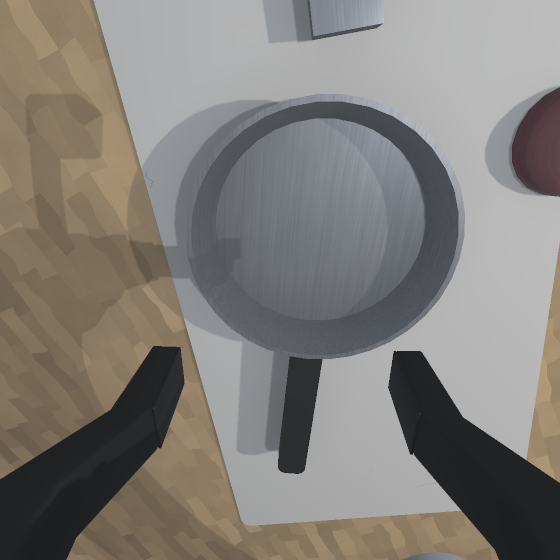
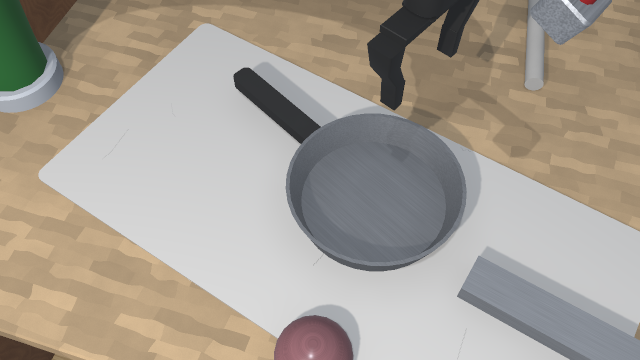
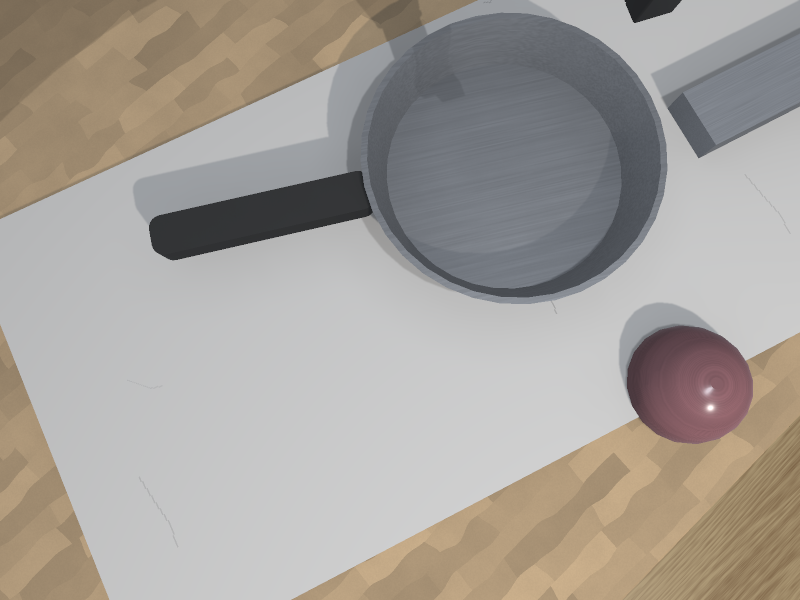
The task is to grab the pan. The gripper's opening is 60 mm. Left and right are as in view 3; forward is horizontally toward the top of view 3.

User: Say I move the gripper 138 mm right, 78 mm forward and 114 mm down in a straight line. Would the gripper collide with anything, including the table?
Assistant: No.
